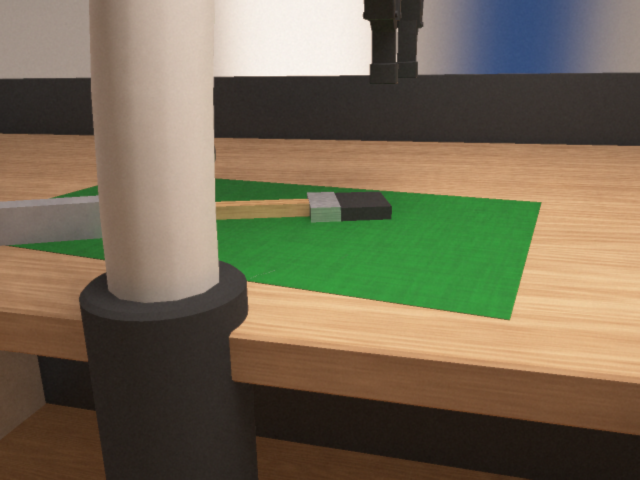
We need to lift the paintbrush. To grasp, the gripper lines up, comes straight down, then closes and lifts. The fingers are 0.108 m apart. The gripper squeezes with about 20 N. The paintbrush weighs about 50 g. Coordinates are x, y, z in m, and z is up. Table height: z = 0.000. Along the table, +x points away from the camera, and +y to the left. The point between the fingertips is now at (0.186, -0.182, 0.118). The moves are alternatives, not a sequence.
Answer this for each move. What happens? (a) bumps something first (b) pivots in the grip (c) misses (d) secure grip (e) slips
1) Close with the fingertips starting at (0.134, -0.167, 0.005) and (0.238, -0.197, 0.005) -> e
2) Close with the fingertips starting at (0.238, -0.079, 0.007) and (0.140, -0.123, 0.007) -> d
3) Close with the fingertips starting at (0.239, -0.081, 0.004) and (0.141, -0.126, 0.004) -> d
